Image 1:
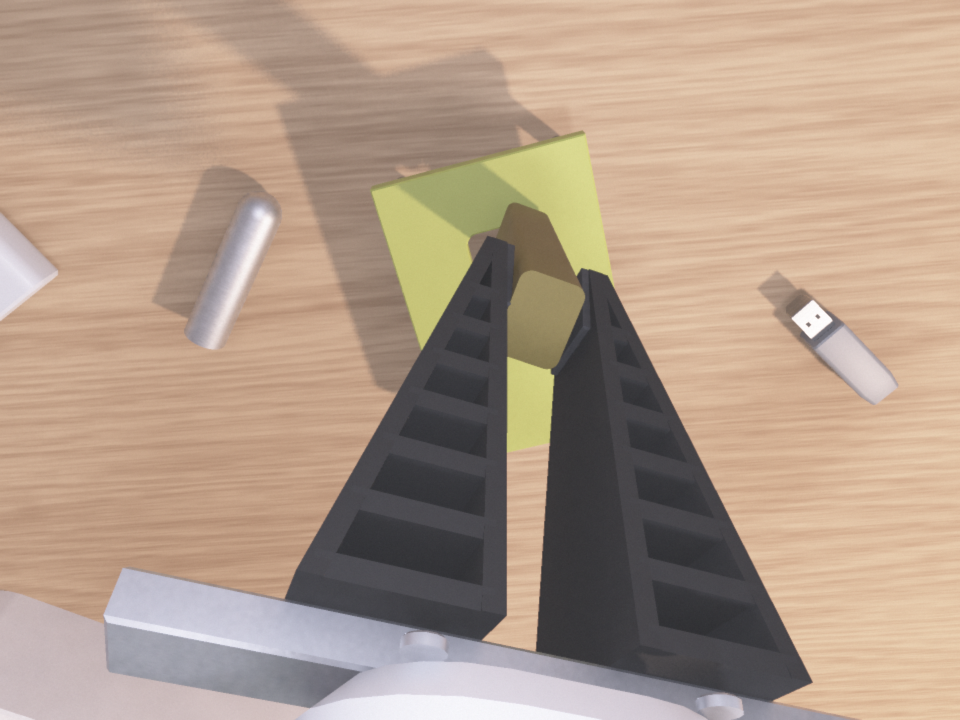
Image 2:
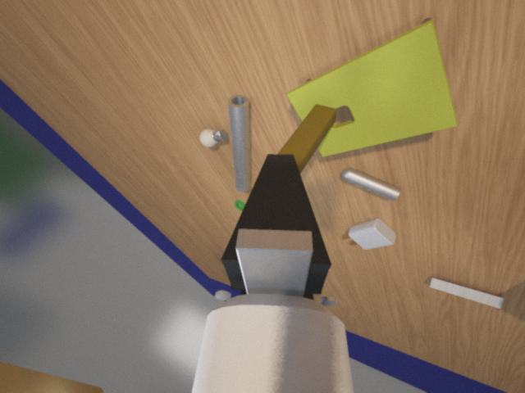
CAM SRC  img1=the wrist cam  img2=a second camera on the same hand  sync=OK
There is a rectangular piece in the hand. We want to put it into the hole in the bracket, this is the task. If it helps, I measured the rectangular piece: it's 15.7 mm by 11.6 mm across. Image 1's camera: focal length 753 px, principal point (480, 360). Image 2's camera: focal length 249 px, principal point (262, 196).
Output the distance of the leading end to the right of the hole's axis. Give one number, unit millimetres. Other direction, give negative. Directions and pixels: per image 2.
-9.7
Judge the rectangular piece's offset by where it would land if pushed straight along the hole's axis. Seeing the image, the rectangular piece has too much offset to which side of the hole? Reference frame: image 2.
The left
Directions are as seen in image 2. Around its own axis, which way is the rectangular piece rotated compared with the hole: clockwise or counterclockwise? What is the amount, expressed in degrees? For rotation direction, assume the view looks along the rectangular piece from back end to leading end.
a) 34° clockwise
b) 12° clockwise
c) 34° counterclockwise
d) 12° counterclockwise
a
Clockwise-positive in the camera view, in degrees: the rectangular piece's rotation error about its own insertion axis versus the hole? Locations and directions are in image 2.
34°
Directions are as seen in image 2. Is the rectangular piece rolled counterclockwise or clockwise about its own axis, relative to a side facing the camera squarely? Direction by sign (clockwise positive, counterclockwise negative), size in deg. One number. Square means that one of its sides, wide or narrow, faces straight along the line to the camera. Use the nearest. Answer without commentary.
-24
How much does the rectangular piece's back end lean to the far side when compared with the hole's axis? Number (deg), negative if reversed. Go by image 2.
4
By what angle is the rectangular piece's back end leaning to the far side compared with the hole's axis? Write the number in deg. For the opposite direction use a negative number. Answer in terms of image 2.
4
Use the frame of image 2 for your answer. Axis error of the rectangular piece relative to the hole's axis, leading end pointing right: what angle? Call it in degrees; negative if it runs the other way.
3
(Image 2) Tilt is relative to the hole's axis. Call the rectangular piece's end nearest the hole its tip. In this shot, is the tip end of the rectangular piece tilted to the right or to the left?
It's tilted to the right.
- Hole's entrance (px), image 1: (498, 262)
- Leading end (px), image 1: (520, 235)
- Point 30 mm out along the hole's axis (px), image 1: (503, 301)
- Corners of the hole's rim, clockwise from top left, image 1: (464, 237), (515, 224), (530, 286), (481, 298)
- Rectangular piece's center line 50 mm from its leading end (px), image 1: (530, 283)
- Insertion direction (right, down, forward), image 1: [-0.02, -0.42, 0.91]
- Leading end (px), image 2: (324, 113)
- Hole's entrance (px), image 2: (339, 118)
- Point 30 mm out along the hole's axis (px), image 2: (324, 144)
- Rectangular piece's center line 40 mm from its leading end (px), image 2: (298, 151)
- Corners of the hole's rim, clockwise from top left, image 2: (323, 113), (347, 104), (355, 122), (331, 130)
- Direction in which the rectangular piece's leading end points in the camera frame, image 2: [0.52, -0.72, 0.46]
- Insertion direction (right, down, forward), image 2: [0.47, -0.71, 0.53]
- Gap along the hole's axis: 2.5 mm
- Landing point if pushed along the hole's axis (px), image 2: (326, 111)
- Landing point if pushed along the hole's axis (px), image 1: (519, 233)
